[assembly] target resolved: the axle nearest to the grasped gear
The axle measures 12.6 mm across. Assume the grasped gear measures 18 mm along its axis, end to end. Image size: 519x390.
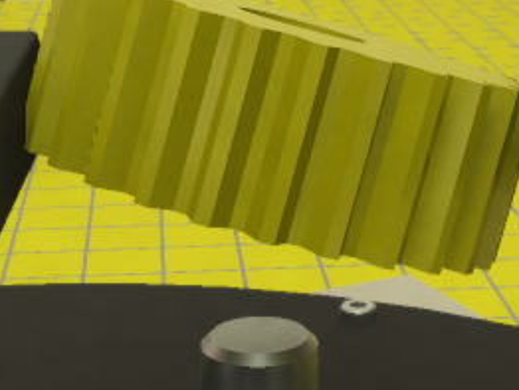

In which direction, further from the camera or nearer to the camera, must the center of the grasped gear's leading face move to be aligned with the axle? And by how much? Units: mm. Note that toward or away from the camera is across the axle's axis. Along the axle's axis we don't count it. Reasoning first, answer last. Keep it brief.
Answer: Bottom at (257, 192), axle at (259, 334)
Gap along the axis ≈ 16.1 mm
Pushed straight on, it lands at (259, 337)
Its miss has a component of 3.3 px nearer to the camera
Scale that way ≈ 3.55 px/mm
Offset = 3.3 / 3.55 = 0.9 mm
Final answer: further, 0.9 mm
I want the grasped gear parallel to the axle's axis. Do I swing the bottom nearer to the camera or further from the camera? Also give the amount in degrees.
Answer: further, 7°
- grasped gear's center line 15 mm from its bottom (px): (294, 53)
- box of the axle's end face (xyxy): [210, 316, 308, 353]
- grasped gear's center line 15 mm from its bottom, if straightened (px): (255, 51)
